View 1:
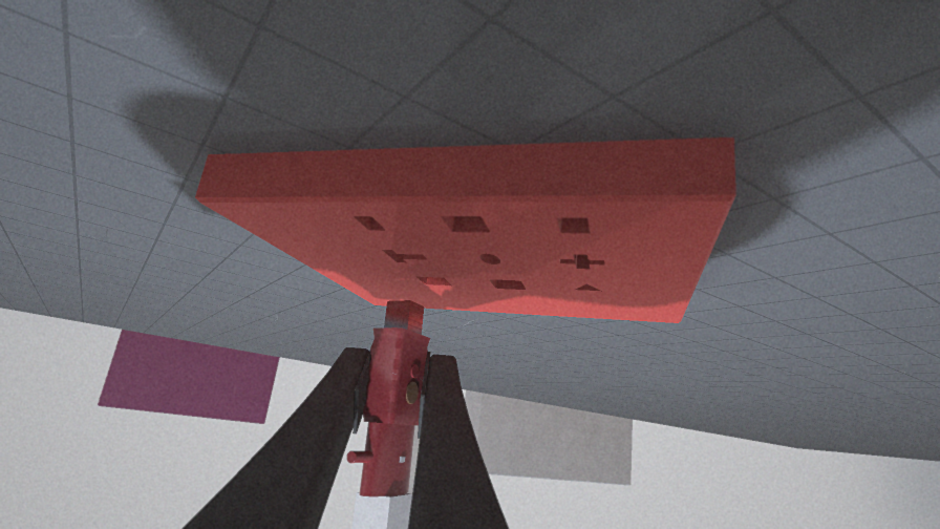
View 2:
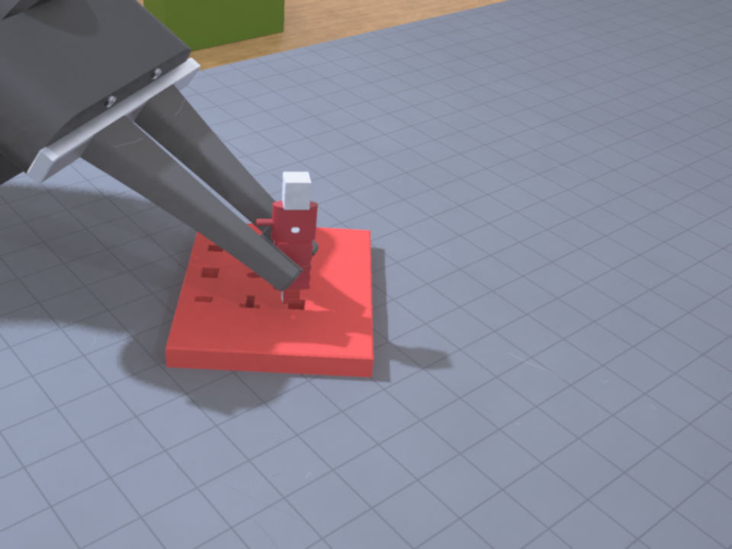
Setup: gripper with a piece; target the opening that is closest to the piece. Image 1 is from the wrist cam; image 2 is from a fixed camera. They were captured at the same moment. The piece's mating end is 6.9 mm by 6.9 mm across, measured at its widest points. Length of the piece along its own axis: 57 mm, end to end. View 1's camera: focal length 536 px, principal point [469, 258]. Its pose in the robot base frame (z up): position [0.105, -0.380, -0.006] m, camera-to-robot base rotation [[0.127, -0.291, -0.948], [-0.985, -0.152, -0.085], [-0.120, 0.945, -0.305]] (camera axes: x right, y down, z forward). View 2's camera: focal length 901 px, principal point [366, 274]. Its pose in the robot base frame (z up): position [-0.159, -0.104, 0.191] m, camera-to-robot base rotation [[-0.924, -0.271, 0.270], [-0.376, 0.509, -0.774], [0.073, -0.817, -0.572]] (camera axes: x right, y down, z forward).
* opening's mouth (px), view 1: [434, 281]
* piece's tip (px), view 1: [405, 303]
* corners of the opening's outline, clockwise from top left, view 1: [416, 276], [443, 277], [452, 286], [426, 284]
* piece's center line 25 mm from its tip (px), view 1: [394, 404]
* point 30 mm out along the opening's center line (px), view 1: [417, 399]
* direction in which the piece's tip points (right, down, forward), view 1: [0.07, -0.95, 0.30]
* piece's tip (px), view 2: [290, 299]
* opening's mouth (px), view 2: [296, 304]
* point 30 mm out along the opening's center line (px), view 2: [298, 245]
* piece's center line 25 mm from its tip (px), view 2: [293, 247]
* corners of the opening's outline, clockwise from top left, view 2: [288, 298], [305, 299], [304, 309], [286, 308]
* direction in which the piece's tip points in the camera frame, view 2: [-0.09, 0.84, 0.53]
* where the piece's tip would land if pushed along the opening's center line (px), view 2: [289, 312]
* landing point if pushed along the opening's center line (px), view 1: [410, 277]
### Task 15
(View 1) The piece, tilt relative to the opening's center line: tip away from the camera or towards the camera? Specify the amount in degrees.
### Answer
0 deg
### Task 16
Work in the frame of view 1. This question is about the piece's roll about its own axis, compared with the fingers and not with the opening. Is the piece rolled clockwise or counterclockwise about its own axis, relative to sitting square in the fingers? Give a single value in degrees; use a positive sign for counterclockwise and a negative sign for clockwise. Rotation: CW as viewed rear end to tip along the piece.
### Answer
28
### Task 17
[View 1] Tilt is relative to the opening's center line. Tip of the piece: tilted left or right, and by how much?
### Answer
Left by 3°
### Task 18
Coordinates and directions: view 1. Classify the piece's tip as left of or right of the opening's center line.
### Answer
left
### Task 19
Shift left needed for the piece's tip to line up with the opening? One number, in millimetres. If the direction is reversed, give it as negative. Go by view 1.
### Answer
-6
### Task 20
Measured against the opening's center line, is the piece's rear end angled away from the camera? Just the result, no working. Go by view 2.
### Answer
yes
